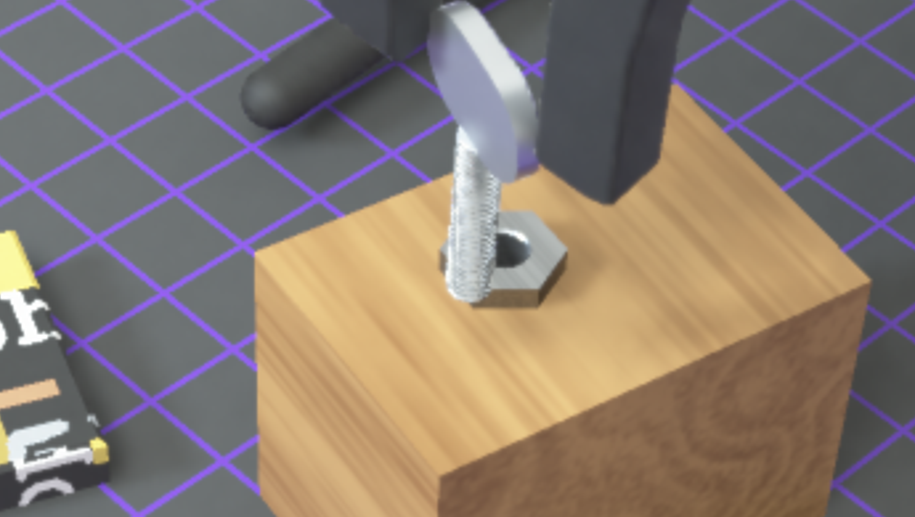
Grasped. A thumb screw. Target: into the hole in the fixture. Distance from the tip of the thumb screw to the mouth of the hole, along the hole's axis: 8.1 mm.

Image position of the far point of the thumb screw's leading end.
(470, 265)
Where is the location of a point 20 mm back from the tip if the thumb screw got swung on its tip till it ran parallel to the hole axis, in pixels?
(479, 104)
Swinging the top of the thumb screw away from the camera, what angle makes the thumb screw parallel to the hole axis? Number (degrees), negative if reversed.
+9
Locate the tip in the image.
(469, 284)
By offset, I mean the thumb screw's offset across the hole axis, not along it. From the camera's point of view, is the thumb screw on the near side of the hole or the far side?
The near side.
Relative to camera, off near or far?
Near
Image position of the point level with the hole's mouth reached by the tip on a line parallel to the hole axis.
(465, 350)
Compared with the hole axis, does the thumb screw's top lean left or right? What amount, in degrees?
1° right
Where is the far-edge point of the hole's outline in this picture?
(504, 231)
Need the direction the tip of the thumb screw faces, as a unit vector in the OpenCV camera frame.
[-0.11, 0.53, 0.84]
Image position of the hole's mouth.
(503, 248)
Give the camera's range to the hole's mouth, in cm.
26.3 cm
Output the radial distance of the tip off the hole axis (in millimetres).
13
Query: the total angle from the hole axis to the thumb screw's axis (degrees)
9
